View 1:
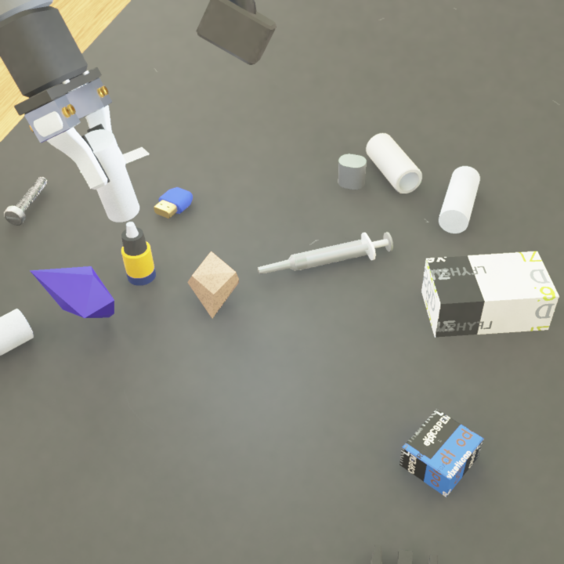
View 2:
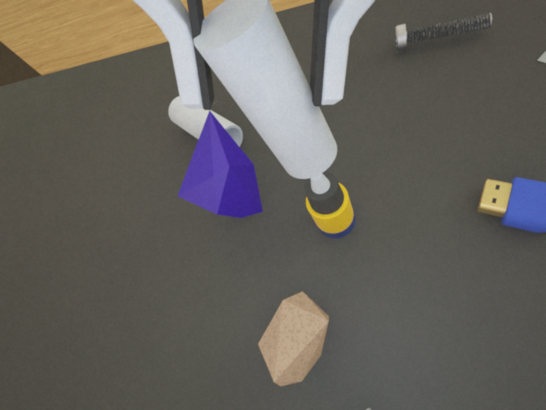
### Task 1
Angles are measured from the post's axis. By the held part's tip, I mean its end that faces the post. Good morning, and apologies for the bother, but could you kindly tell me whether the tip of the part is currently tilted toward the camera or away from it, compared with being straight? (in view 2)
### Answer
Toward
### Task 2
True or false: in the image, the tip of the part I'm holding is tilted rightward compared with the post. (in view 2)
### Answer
True
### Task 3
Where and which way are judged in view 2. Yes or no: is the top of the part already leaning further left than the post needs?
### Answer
yes
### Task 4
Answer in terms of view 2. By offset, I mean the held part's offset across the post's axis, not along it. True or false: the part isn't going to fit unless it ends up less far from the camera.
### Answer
True
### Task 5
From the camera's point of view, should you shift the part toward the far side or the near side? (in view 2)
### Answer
The near side
